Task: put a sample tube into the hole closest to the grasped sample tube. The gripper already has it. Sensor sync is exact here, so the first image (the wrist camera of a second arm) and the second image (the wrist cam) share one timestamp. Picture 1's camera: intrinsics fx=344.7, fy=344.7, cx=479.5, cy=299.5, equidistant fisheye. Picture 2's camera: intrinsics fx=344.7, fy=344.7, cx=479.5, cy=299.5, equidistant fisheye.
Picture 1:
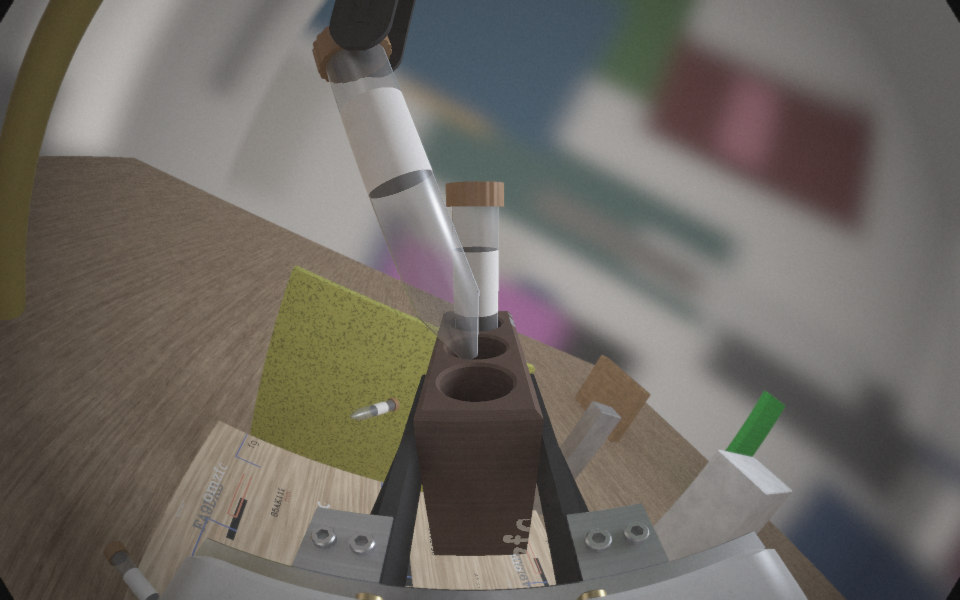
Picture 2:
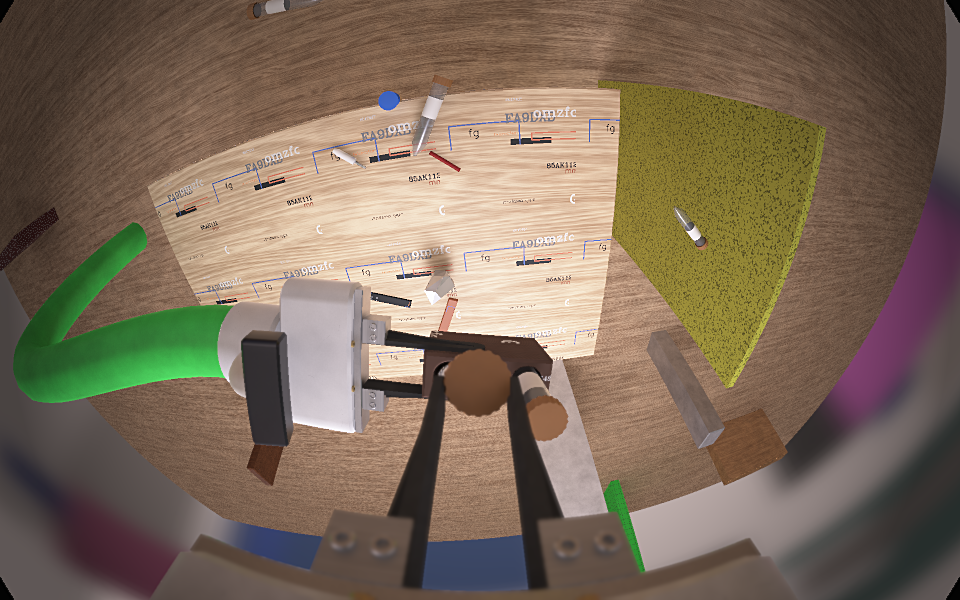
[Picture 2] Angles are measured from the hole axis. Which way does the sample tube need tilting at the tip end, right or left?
Right

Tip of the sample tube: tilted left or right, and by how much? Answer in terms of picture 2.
Left by 5°

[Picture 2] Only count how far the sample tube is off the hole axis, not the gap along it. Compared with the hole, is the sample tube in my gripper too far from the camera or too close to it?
It's too close to the camera.

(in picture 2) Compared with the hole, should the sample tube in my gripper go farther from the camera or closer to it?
It should go farther from the camera.

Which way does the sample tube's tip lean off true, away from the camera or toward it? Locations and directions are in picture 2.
Away

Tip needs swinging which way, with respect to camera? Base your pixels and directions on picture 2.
Toward the camera.

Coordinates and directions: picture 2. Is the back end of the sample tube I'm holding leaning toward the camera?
Yes.
